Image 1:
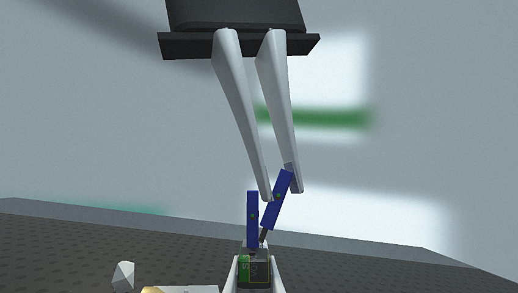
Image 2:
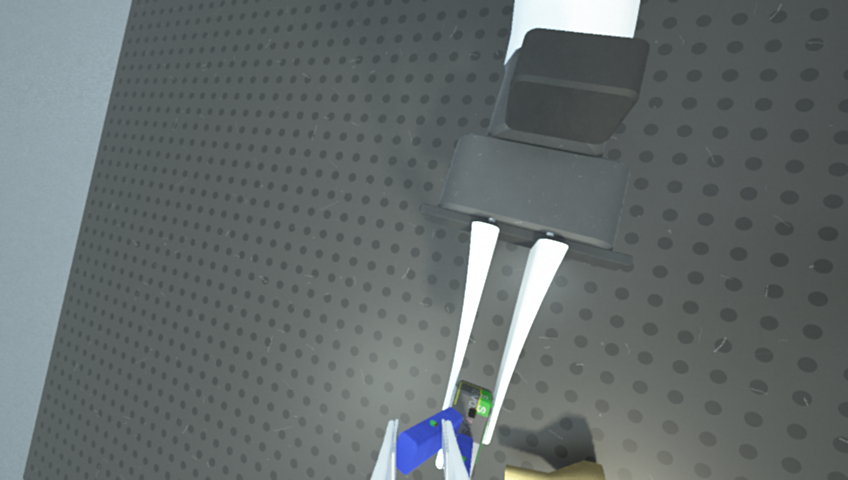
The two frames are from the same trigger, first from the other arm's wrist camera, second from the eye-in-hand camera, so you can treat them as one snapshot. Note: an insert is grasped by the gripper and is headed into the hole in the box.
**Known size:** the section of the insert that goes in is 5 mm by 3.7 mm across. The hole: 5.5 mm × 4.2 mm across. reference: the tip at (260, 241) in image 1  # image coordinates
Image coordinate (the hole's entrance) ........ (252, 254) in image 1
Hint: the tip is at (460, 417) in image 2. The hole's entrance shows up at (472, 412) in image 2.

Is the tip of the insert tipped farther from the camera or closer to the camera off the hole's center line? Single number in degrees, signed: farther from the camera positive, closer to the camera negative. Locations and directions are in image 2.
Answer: 2
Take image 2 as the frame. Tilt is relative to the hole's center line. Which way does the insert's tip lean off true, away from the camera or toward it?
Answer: Away
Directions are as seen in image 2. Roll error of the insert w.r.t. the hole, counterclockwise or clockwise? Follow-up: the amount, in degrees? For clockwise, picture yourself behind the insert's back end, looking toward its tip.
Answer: Clockwise, 5 degrees
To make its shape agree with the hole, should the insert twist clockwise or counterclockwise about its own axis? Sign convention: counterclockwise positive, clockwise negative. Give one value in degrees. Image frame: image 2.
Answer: 5
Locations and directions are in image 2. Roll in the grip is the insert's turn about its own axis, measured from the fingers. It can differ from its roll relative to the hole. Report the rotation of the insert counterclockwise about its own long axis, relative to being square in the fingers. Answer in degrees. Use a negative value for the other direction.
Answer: -25
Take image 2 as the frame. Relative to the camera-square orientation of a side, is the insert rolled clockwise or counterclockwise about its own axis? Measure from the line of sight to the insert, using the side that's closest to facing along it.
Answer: Counterclockwise
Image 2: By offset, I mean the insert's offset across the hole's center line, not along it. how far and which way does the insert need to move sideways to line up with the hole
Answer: 5.6 mm right
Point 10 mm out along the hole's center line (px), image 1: (252, 238)
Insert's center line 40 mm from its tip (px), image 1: (281, 184)
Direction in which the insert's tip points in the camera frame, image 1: [-0.37, 0.91, -0.15]
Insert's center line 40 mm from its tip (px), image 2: (417, 444)
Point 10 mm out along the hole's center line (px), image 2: (471, 421)
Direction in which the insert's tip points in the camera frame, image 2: [0.56, 0.16, 0.81]
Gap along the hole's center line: 7.8 mm
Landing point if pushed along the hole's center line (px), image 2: (461, 410)
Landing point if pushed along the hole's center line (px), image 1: (260, 253)
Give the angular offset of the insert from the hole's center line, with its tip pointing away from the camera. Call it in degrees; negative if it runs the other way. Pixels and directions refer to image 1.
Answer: 0
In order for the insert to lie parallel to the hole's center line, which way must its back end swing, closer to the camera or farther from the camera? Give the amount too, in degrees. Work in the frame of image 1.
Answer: 0 degrees
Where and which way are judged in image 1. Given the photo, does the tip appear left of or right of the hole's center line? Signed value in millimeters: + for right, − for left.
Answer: 5.5
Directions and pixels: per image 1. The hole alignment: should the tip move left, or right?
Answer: Left
